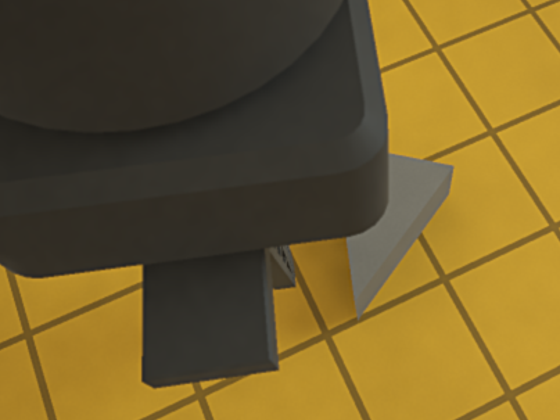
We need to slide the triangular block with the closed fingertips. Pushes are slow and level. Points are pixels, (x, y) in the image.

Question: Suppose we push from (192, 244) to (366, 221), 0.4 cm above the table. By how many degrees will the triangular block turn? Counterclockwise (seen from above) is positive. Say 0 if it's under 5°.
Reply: 0
